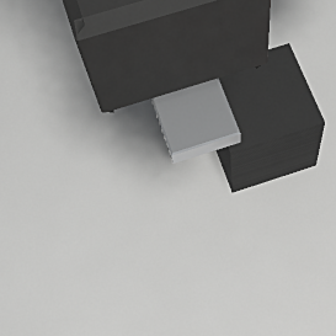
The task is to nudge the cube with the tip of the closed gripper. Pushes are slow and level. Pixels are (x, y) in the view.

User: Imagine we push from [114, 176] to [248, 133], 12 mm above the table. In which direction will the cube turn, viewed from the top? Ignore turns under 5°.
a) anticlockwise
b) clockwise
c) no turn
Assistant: c

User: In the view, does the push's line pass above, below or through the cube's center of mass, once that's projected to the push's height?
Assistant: Through it

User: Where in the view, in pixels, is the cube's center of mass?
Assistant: [259, 120]

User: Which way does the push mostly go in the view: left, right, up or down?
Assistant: right
